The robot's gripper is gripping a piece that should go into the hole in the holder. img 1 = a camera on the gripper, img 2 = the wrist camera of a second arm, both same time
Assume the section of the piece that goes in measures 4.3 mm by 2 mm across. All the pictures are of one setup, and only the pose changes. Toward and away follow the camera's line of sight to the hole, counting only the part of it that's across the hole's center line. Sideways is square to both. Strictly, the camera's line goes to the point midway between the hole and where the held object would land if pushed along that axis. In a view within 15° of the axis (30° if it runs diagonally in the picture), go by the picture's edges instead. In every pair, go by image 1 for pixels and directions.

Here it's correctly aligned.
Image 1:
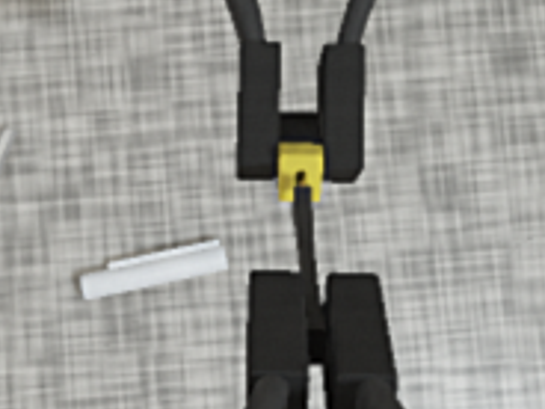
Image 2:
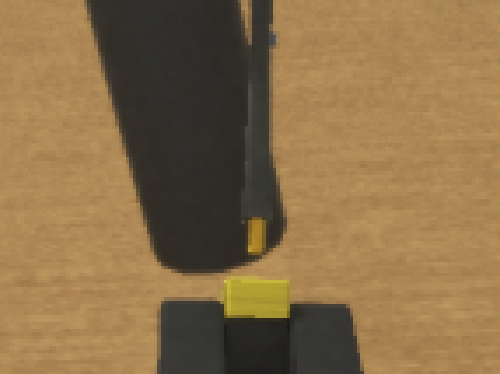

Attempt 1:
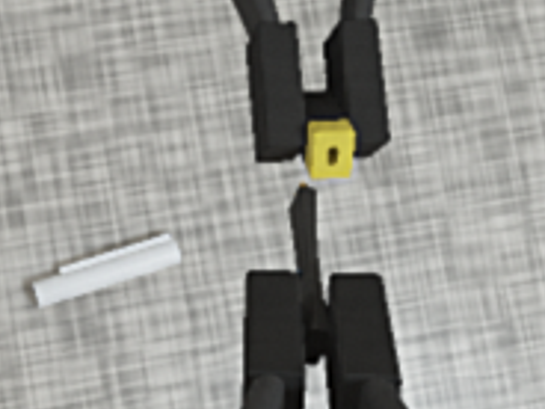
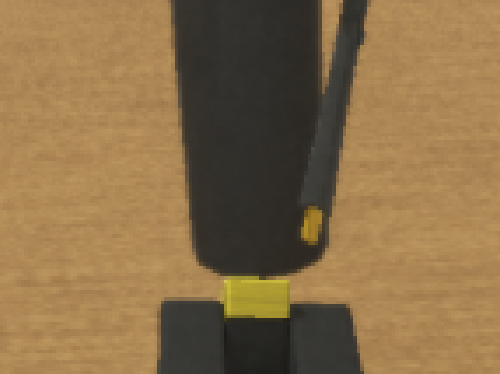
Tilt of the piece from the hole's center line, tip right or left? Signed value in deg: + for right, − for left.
9.1

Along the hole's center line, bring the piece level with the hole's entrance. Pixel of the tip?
[294, 173]

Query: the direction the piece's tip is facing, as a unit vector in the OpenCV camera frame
[0.04, -0.48, 0.87]

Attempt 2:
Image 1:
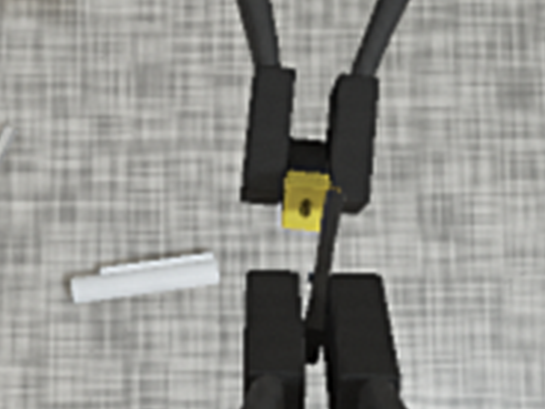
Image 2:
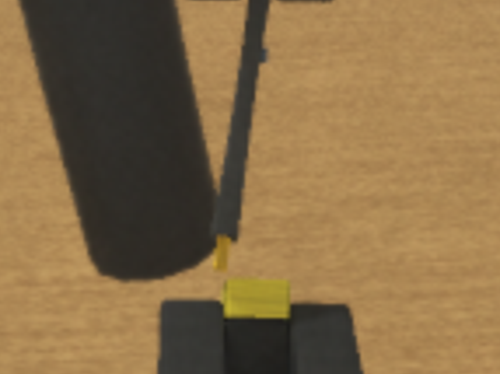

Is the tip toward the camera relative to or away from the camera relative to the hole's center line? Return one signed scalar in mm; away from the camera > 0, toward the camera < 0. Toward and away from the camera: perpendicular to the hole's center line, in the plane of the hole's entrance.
-3.7

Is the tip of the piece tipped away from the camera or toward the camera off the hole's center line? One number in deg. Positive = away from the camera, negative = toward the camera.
1.5

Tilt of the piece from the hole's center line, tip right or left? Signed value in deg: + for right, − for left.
6.6

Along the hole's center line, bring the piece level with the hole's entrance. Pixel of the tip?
[334, 192]

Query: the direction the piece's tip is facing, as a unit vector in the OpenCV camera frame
[0.18, -0.46, 0.87]

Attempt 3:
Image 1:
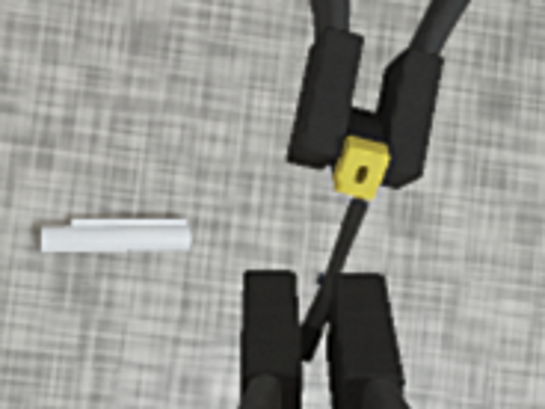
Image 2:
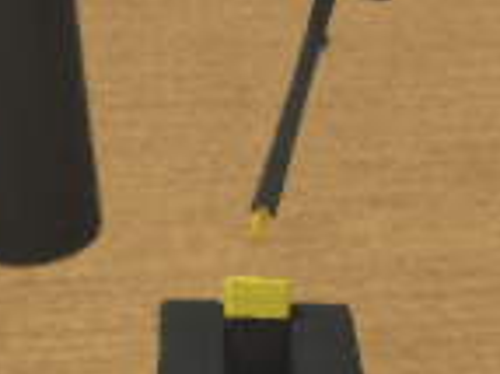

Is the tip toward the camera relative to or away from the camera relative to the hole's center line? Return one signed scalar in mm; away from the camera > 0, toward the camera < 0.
3.0

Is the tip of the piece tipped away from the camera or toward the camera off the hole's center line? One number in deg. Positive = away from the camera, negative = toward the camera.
6.1

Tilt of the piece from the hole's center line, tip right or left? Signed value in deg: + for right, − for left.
13.5

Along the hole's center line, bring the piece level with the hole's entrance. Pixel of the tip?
[356, 187]

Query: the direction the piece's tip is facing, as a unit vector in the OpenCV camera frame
[0.29, -0.42, 0.86]
